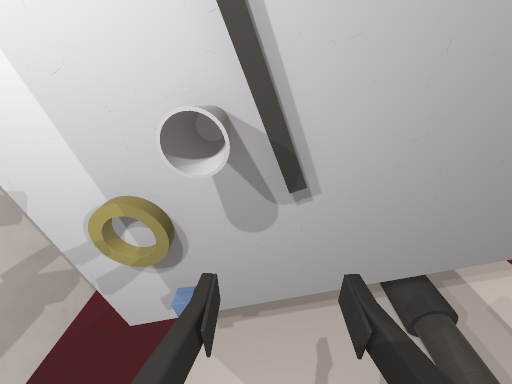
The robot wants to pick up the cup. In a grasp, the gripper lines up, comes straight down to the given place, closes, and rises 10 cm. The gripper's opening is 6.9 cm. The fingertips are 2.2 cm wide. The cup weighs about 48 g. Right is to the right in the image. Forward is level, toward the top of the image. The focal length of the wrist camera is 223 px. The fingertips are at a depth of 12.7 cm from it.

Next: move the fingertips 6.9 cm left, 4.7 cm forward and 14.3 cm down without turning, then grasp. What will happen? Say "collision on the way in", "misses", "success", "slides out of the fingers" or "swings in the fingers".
success

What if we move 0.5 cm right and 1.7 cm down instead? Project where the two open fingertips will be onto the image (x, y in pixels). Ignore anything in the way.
(230, 264) and (339, 264)

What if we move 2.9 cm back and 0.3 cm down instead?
(223, 314) and (331, 314)
